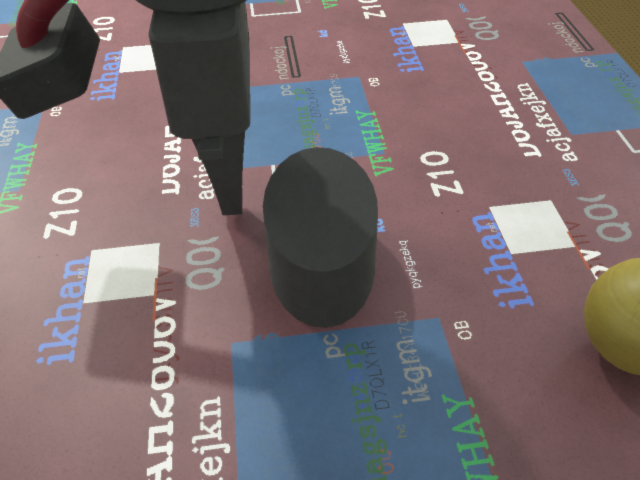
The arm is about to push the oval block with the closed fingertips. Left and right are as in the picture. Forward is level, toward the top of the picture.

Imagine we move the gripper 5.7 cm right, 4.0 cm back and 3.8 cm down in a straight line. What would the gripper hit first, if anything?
The table
